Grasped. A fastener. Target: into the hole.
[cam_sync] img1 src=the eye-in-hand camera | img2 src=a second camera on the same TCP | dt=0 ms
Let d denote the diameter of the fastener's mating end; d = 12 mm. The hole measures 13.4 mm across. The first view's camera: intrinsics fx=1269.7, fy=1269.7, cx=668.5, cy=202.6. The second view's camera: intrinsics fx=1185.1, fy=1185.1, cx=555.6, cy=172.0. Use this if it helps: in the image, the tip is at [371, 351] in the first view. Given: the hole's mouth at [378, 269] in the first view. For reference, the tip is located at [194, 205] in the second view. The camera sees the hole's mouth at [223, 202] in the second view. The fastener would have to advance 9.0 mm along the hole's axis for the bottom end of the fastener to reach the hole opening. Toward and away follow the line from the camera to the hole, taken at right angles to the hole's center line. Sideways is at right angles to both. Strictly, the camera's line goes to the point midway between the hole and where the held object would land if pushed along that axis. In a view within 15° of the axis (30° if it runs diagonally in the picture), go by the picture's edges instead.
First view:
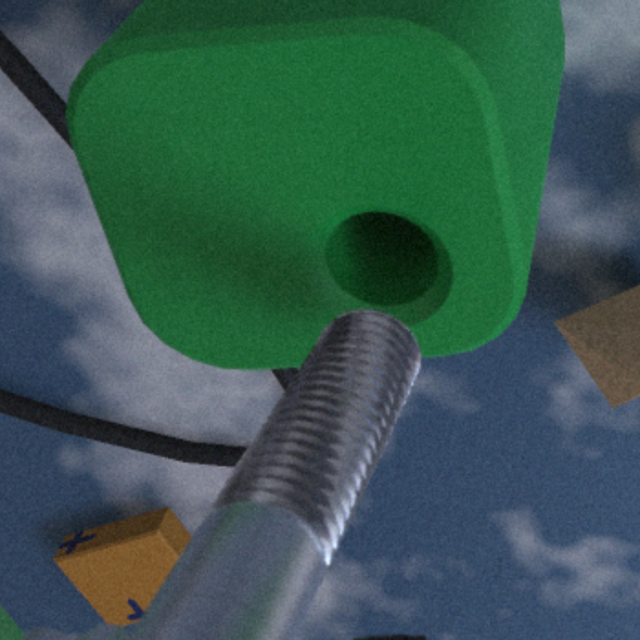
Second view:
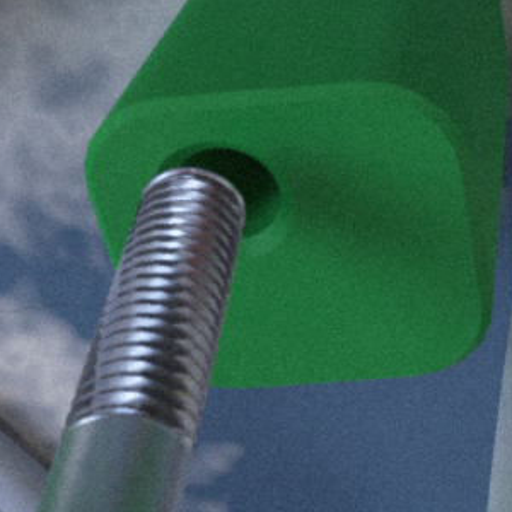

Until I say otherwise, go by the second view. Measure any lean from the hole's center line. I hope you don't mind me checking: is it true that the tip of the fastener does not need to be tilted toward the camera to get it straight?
Yes
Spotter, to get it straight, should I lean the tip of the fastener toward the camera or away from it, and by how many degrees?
Away from the camera, 4.9°
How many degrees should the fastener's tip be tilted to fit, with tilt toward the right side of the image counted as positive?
6.6°
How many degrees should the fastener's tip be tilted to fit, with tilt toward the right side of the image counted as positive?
6.6°
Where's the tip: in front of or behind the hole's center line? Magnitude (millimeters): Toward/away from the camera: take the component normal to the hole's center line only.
4.5 mm in front
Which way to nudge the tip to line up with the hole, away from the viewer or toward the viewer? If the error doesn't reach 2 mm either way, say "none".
Away
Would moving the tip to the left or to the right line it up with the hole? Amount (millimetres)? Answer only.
2.8 mm right
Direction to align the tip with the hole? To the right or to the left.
Right
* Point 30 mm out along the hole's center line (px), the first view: [318, 440]
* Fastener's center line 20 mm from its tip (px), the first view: [316, 452]
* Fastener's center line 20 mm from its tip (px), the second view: [160, 330]
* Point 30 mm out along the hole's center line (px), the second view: [152, 359]
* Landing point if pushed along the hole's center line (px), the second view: [214, 166]
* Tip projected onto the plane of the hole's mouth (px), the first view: [386, 306]
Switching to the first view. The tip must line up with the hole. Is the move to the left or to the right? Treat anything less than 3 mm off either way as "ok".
ok
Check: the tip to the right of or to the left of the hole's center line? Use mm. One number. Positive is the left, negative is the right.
-2.3
